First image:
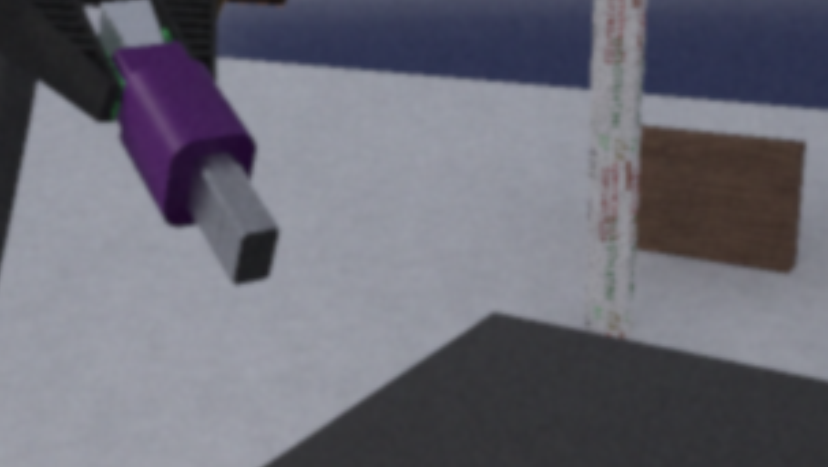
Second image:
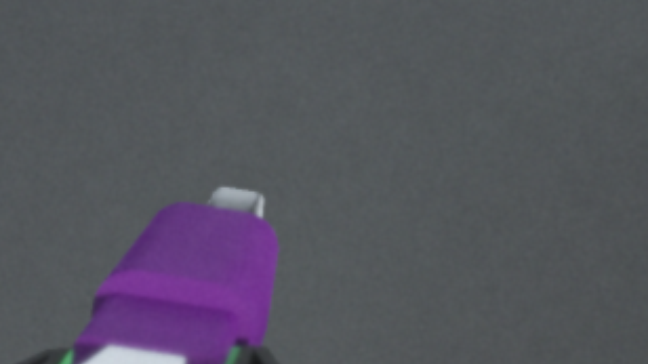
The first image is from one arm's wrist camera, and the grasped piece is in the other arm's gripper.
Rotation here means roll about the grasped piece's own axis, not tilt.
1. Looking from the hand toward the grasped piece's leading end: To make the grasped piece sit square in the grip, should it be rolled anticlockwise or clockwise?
Anticlockwise
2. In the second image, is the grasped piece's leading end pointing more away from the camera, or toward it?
Away
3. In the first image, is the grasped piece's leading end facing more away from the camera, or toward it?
Toward
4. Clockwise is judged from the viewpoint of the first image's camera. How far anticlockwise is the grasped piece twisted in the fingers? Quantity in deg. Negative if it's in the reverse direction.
11
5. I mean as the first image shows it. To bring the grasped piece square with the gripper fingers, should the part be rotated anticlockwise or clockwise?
Clockwise
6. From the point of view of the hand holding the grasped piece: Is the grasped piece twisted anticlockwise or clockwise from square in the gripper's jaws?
Clockwise
